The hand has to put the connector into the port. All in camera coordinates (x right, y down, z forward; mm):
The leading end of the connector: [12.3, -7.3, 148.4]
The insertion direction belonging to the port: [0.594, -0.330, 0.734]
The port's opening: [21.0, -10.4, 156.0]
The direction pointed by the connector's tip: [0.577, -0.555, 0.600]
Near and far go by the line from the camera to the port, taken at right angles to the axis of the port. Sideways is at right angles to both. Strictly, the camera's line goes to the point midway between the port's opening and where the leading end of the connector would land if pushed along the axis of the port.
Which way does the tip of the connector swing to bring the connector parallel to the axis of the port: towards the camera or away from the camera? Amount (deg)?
Away, 9.5°
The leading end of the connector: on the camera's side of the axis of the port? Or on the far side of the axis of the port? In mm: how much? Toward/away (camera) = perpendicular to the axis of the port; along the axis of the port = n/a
Far side, 1.5 mm
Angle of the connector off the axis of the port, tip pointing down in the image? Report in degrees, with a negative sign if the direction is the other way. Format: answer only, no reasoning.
-11.8
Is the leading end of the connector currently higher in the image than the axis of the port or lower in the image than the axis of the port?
Higher
